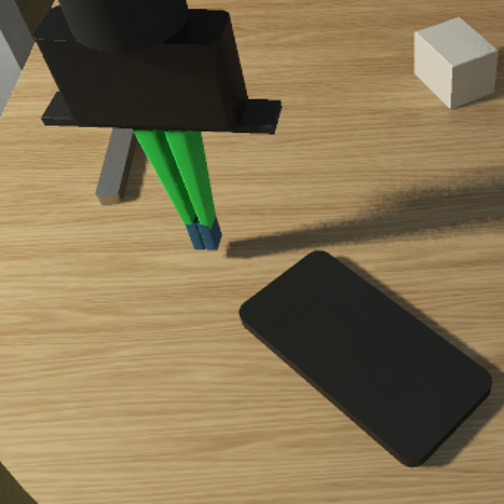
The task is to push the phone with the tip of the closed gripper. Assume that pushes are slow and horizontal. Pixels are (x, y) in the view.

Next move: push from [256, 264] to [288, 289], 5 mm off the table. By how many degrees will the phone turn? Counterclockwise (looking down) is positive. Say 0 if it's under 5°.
0

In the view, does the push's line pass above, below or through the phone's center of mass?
Through it

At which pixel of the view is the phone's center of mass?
[361, 348]
